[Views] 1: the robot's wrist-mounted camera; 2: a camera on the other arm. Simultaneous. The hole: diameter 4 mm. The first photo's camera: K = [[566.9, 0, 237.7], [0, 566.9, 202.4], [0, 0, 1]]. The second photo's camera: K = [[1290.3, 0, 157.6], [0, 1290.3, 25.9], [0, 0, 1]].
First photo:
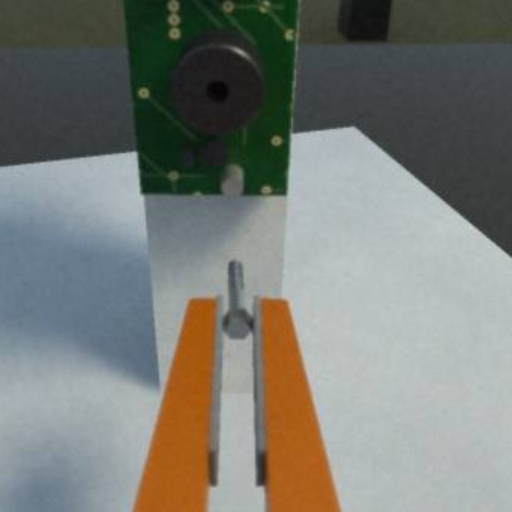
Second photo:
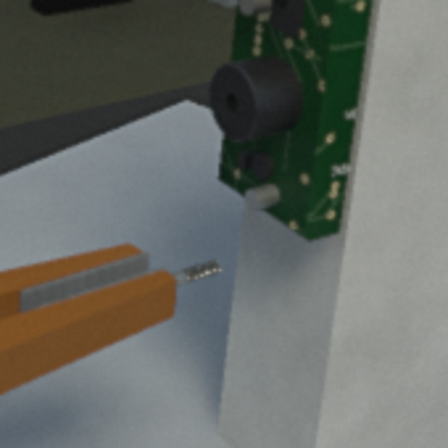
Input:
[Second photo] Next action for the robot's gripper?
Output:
Shift the grasped fastener 31.5 mm up in the image and 15.9 mm closer to the camera. Then guide it straight in.
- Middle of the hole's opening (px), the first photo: (217, 92)
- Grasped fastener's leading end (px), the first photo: (235, 265)
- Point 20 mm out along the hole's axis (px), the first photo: (212, 140)
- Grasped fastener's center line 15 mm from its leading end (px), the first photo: (237, 316)
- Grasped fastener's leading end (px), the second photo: (217, 266)
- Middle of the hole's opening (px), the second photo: (231, 102)
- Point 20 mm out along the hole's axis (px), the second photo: (149, 118)
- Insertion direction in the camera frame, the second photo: [0.82, -0.12, 0.55]
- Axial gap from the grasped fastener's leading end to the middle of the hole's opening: 1.9 mm
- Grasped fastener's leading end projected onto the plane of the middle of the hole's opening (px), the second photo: (224, 264)
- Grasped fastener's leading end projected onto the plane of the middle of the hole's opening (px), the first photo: (235, 259)
